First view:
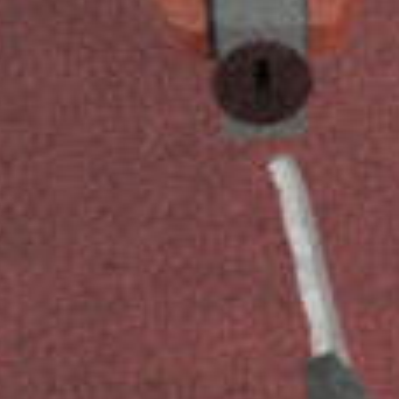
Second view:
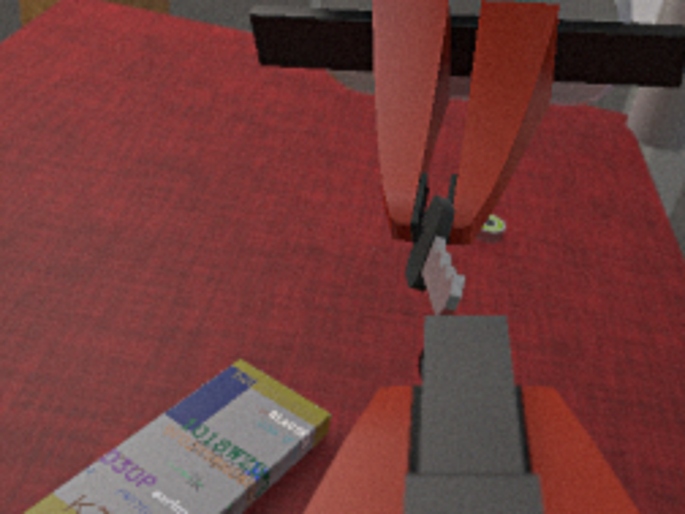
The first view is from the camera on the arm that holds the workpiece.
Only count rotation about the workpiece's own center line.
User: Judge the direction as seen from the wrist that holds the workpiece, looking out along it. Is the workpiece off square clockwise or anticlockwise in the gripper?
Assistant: Anticlockwise
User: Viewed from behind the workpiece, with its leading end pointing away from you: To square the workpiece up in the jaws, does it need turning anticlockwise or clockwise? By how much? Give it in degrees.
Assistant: 19° clockwise
